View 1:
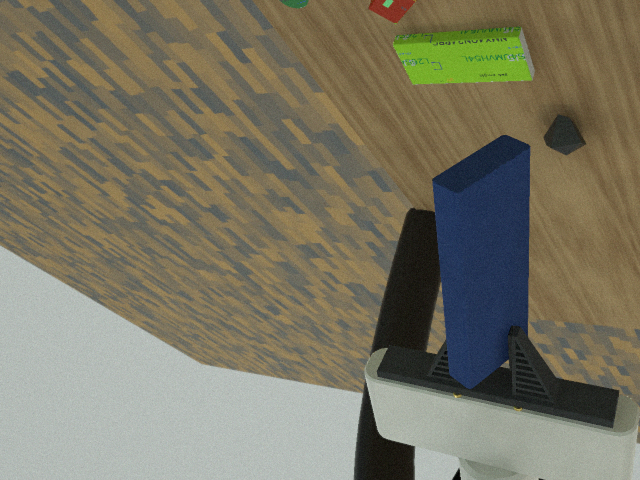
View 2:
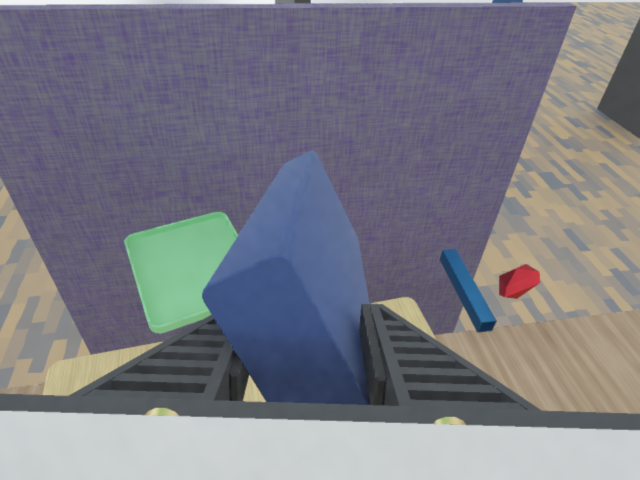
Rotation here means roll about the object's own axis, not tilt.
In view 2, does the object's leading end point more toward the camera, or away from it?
away
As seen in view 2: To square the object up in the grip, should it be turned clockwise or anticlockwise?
clockwise
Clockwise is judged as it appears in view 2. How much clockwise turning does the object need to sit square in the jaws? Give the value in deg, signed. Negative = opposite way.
28
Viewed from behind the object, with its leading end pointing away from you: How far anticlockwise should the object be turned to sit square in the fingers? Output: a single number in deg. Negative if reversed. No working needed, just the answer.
-28
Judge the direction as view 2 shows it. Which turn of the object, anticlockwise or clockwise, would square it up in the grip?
clockwise
